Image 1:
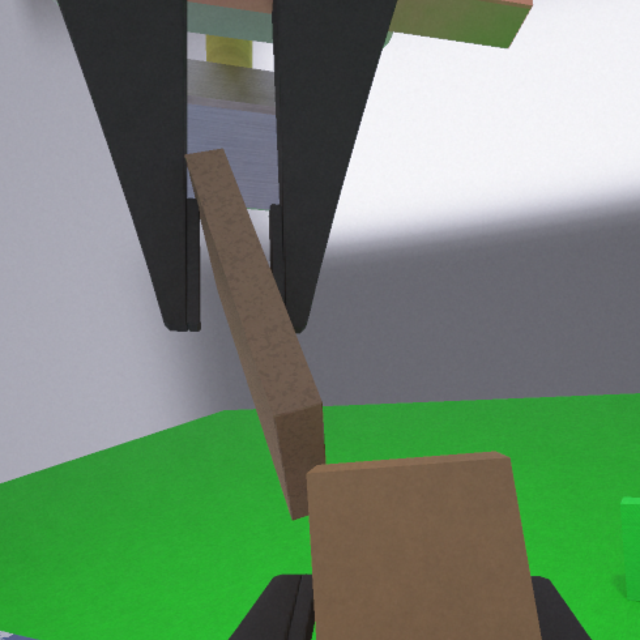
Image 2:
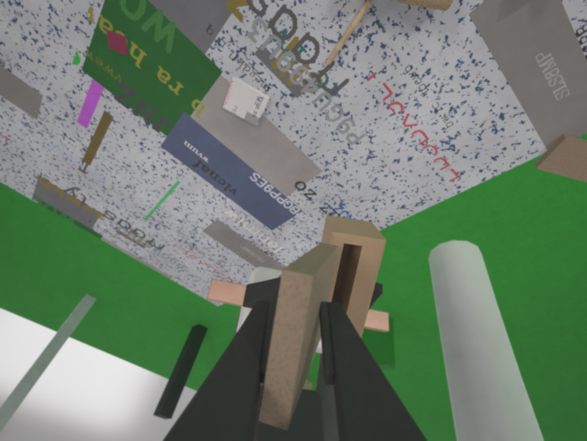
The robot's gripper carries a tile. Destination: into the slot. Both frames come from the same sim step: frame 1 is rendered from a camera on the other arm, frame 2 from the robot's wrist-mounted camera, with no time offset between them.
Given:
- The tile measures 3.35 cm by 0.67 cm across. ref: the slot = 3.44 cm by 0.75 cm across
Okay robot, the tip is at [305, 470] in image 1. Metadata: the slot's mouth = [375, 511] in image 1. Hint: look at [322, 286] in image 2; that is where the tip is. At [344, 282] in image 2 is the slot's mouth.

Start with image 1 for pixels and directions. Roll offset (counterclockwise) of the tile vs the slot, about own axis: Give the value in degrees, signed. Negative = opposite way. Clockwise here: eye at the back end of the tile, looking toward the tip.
1
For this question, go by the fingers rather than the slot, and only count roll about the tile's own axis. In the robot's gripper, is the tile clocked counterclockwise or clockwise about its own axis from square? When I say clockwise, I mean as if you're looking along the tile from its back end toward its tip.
clockwise
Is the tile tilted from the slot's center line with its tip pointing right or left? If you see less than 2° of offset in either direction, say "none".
right
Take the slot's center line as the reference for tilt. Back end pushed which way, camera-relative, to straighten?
Toward the camera.
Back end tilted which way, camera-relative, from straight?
Away from the camera.
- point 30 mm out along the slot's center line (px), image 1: [358, 333]
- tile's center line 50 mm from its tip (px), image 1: [228, 250]
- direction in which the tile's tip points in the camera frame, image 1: [0.37, 0.79, -0.48]
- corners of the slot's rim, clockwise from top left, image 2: [343, 243], [362, 246], [345, 319], [328, 316]
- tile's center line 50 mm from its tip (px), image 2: [292, 337]
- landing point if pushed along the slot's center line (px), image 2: [321, 277]
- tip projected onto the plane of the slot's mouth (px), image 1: [308, 518]
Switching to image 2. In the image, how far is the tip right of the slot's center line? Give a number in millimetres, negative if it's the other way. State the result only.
-9.0
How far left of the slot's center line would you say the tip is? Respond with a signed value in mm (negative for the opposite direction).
9.0
